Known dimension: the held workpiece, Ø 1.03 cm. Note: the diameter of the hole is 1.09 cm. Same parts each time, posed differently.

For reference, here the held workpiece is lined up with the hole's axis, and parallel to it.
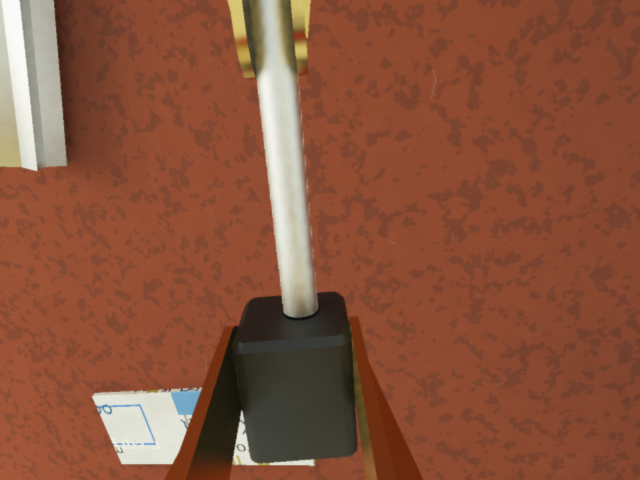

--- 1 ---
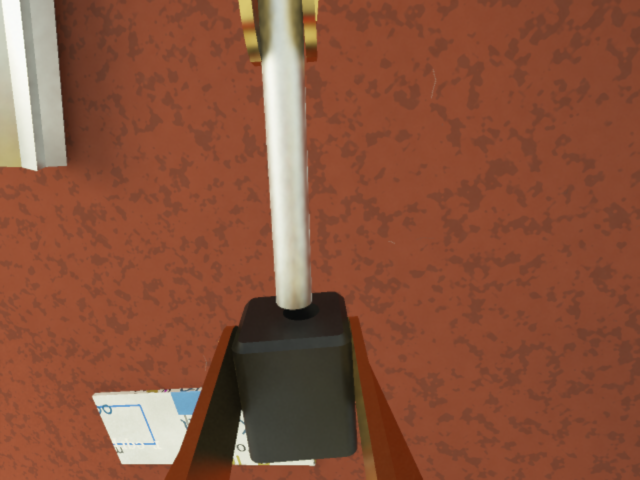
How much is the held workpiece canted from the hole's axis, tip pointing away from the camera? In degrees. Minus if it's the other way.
0
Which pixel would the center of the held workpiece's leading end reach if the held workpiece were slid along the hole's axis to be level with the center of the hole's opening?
(295, 312)
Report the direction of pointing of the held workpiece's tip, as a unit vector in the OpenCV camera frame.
[0.02, 0.95, 0.32]

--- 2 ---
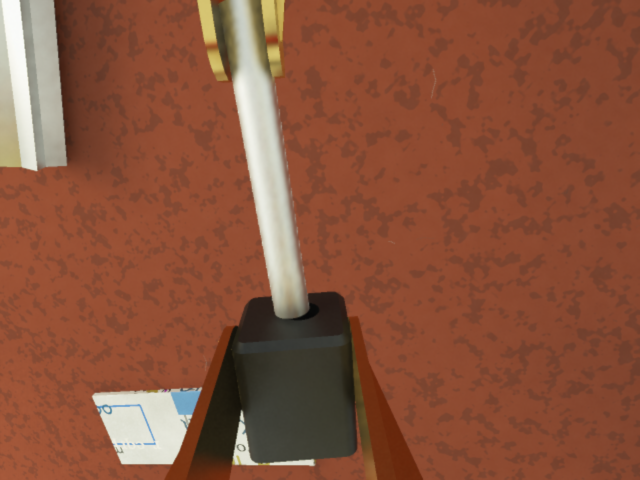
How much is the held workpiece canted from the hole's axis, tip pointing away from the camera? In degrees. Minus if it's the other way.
0
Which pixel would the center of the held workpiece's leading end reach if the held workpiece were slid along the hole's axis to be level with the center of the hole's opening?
(292, 311)
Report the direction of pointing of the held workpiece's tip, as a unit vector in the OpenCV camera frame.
[0.13, 0.94, 0.32]

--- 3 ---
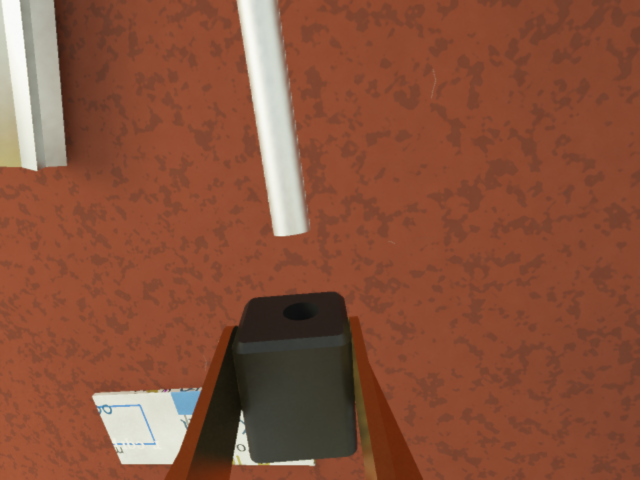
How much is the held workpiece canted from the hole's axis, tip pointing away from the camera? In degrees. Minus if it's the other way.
-9
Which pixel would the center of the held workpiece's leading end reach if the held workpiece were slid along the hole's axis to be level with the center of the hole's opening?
(300, 311)
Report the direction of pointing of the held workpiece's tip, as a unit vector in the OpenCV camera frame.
[0.14, 0.98, 0.17]

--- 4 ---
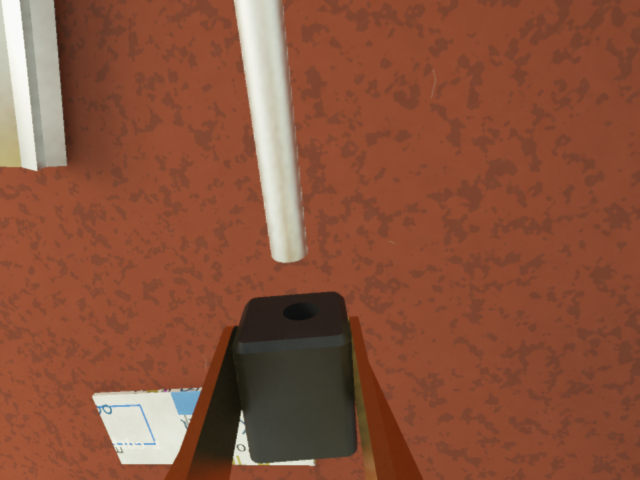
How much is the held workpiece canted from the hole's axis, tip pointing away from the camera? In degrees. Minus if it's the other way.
+9
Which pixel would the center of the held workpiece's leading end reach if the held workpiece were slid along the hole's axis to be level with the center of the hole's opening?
(295, 310)
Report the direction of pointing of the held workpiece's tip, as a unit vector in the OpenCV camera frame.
[0.07, 0.89, 0.46]

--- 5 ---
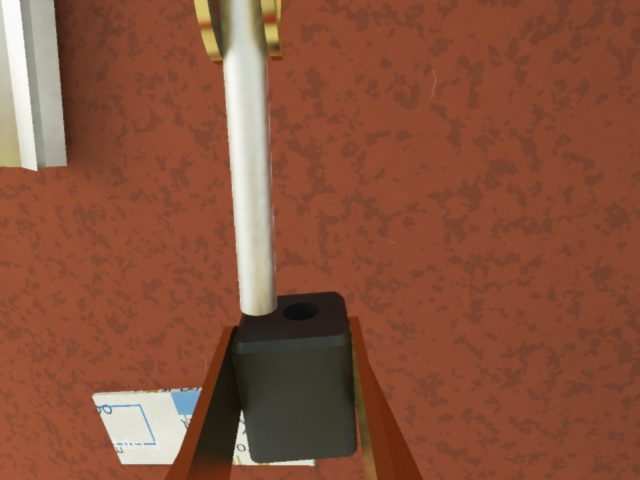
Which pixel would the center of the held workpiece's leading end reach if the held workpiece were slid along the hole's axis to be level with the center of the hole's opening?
(261, 321)
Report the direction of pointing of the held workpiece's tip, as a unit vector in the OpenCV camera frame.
[0.00, 0.95, 0.31]

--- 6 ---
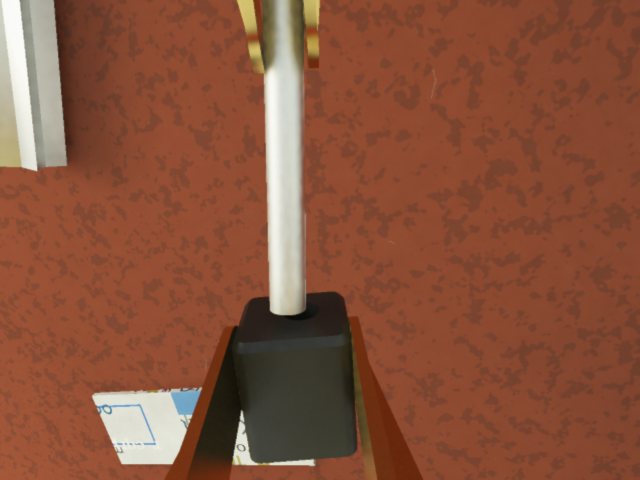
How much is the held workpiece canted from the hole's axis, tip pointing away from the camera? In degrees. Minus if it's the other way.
-7
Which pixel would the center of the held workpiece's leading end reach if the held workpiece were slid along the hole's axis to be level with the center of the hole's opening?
(289, 317)
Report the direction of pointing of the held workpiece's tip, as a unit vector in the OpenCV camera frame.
[0.00, 0.98, 0.19]

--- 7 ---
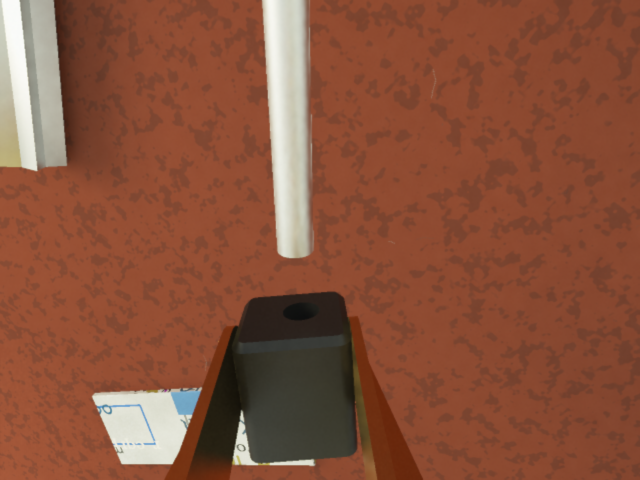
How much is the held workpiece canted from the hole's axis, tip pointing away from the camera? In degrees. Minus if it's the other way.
+7
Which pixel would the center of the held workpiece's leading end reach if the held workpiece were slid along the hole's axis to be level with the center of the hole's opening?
(301, 308)
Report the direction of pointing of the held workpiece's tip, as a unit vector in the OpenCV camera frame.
[0.01, 0.90, 0.43]
